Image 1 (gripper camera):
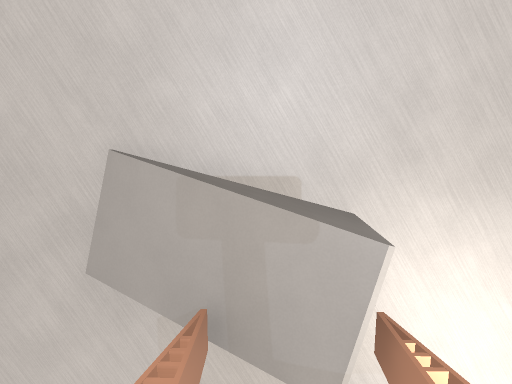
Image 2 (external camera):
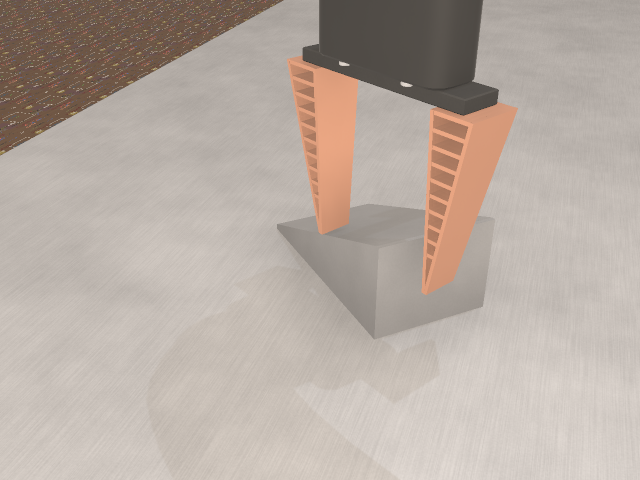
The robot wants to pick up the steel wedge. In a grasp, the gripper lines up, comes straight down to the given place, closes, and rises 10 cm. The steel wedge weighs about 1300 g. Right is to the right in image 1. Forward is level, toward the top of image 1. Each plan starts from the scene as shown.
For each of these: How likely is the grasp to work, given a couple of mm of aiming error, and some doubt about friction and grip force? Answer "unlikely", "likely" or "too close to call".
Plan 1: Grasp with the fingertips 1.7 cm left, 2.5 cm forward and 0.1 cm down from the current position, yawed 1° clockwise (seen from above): unlikely
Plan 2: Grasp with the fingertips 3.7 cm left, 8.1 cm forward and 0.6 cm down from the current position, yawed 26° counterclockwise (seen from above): unlikely
